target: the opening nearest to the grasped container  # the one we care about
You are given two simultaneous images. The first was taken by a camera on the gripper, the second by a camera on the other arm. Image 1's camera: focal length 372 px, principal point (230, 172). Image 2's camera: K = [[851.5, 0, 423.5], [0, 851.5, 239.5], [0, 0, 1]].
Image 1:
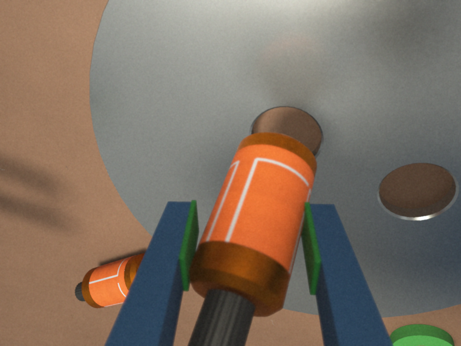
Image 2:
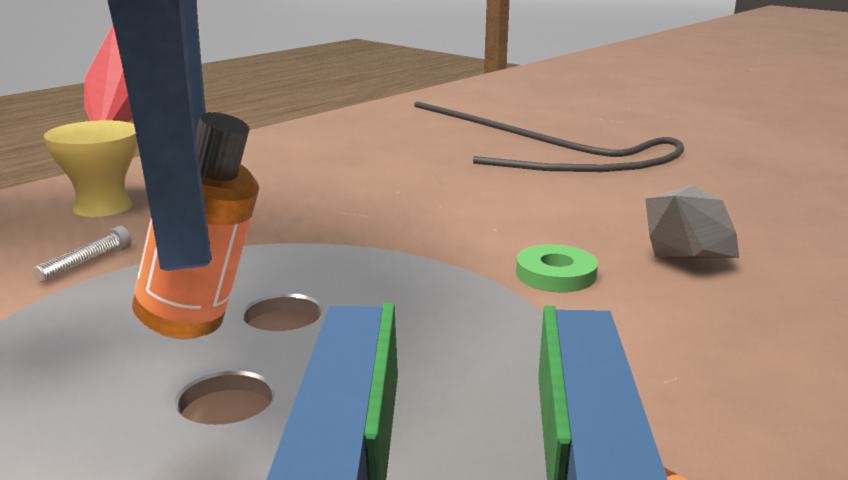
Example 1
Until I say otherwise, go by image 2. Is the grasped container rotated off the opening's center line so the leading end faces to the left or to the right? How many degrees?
17° left
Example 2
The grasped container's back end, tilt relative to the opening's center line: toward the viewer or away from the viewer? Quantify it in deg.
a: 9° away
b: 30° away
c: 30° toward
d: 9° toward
d
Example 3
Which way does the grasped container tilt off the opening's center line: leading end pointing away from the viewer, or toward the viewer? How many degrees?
9° away
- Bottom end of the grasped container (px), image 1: (278, 154)
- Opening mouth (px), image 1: (285, 139)
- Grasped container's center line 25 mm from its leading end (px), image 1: (253, 232)
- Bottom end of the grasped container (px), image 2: (176, 317)
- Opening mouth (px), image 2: (225, 396)
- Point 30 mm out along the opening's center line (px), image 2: (216, 294)
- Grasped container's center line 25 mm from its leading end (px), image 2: (197, 232)
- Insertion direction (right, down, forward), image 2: [-0.01, 0.92, 0.38]
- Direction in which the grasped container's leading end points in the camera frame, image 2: [-0.32, 0.85, 0.41]
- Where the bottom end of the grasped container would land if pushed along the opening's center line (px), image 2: (186, 399)
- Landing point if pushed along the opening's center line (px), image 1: (287, 114)
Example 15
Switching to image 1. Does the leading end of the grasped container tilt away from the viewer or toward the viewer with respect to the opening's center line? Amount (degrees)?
18° toward
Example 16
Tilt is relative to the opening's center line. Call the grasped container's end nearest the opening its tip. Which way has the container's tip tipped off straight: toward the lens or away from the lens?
Toward the lens, by 18°.
